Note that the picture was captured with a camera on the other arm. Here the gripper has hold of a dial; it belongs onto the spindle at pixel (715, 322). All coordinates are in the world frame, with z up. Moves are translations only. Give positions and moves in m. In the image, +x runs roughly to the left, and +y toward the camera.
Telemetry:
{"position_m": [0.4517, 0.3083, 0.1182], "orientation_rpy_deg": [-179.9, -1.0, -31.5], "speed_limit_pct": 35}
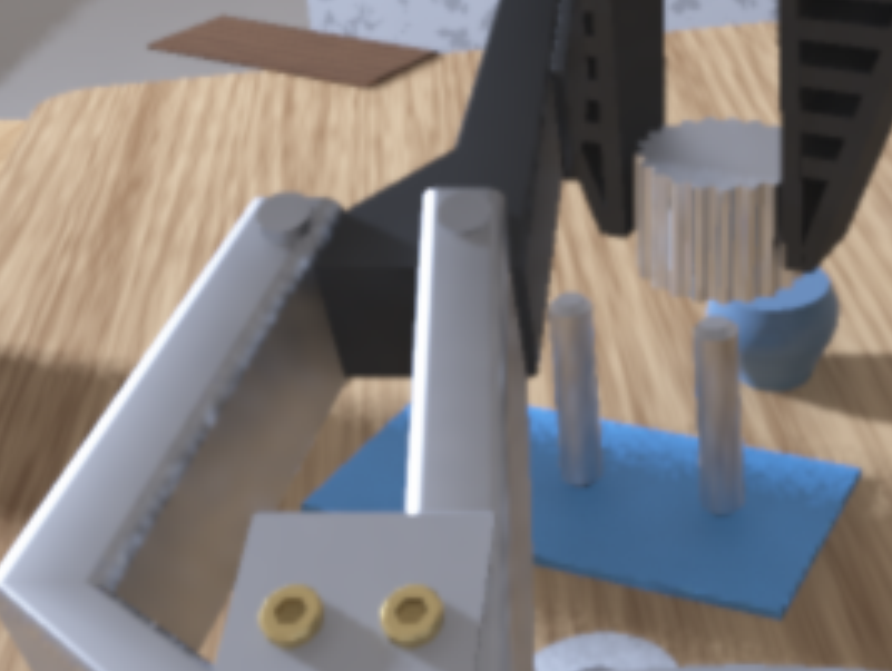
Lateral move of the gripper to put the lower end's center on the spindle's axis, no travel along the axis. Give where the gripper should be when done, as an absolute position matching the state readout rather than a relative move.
[0.4497, 0.2717, 0.1182]
